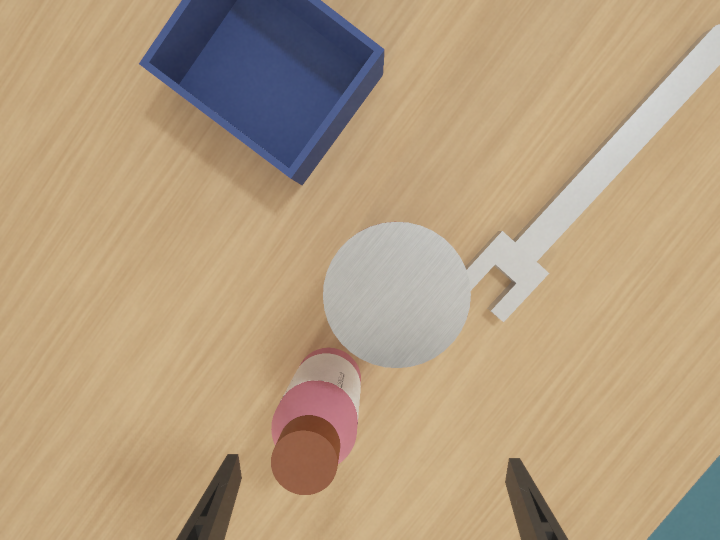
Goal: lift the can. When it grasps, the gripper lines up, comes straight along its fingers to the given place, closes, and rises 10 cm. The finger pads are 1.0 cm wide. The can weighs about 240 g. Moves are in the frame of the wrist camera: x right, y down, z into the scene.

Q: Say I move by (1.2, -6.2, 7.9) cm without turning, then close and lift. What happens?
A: It's held firmly, and lifts cleanly.

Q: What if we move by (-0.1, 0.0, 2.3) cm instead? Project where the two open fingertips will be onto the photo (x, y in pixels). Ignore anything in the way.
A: (252, 441) and (484, 444)

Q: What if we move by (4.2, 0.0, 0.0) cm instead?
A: (372, 466) and (641, 470)

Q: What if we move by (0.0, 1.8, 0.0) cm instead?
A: (240, 524) and (506, 528)

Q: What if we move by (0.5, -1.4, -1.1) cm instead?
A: (248, 433) and (535, 436)
